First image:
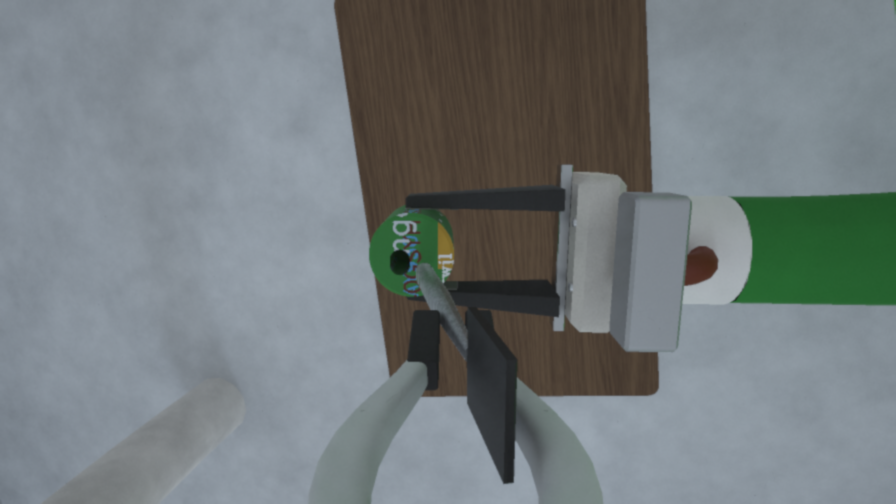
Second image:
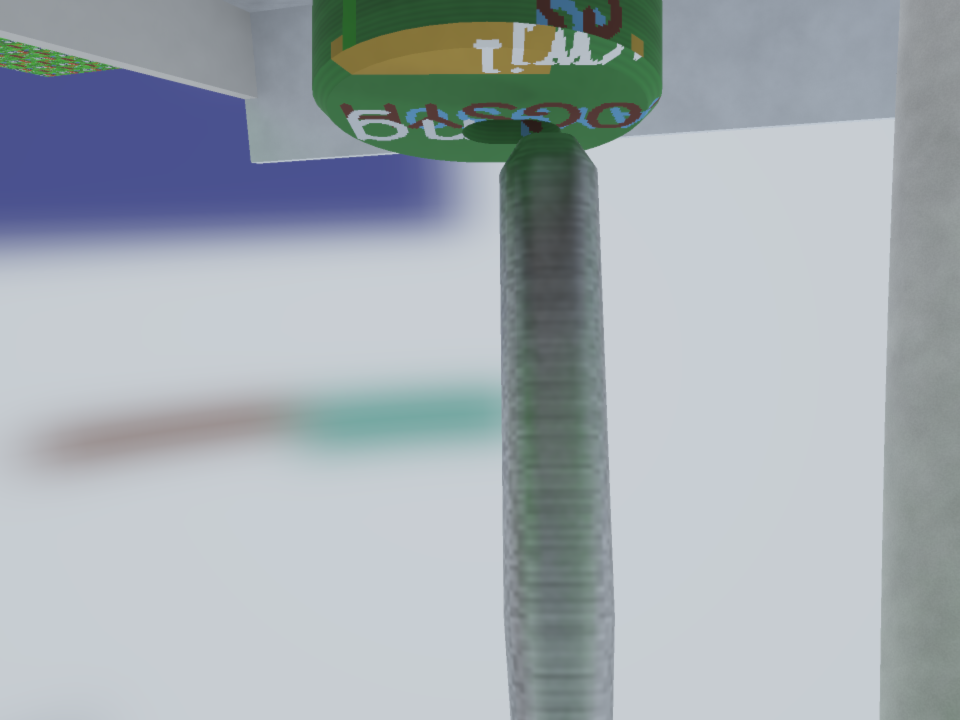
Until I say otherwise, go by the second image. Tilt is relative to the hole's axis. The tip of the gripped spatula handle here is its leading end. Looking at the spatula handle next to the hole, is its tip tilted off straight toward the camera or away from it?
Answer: Its tip is tilted off away from the camera.
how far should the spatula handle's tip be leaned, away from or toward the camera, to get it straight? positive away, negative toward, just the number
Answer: -10°
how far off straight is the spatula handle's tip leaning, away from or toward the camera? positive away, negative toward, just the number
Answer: +10°
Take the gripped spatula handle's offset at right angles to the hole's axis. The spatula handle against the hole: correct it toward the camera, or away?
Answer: away
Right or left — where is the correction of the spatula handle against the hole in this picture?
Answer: Left
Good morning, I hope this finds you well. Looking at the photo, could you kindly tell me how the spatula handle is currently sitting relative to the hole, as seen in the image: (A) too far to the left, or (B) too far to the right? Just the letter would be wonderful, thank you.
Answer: B
